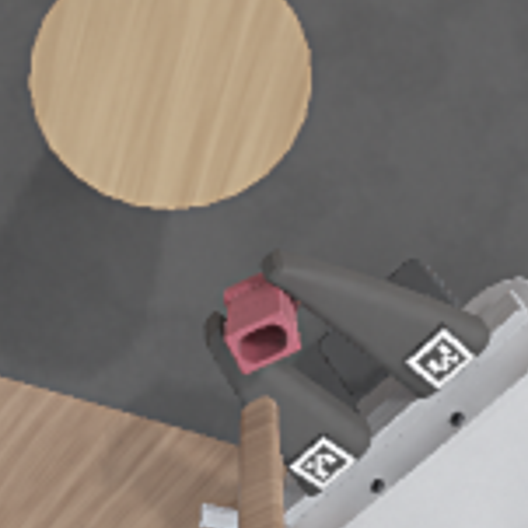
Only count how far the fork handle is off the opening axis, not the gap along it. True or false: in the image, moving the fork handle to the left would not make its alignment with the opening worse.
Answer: False
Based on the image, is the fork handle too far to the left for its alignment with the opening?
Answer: Yes
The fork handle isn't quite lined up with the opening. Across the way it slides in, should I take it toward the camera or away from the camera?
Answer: toward
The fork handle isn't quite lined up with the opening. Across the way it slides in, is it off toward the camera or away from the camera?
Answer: away
